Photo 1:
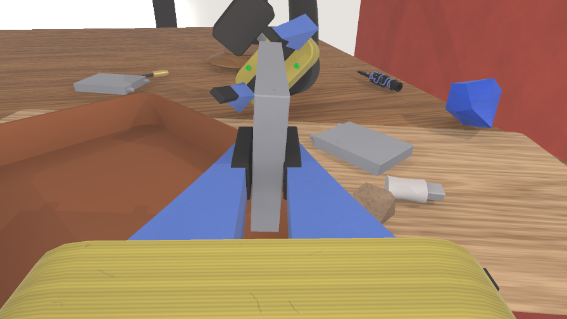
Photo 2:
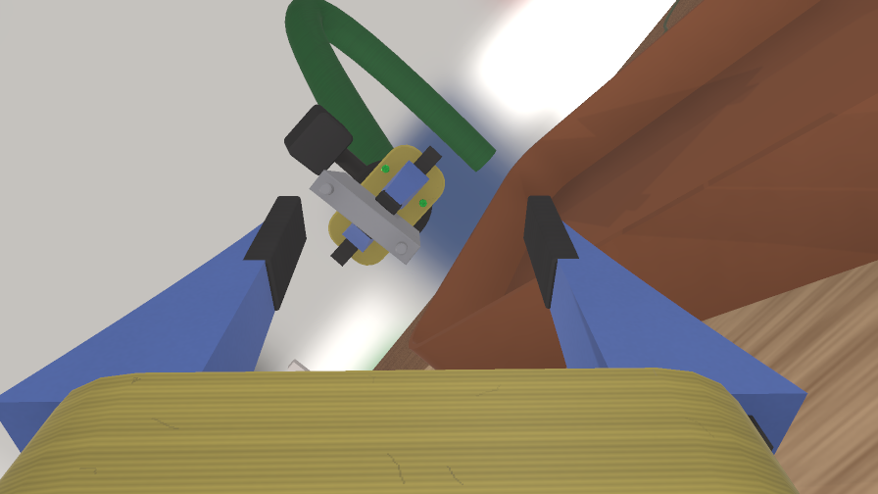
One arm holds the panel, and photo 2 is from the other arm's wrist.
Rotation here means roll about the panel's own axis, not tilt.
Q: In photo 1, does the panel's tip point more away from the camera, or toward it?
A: Away
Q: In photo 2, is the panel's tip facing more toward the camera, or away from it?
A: Toward
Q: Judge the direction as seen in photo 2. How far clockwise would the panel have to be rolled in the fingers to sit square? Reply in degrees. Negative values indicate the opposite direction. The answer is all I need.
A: 3.5
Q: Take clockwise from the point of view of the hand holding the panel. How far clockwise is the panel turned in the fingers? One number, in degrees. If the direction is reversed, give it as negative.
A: 3.5
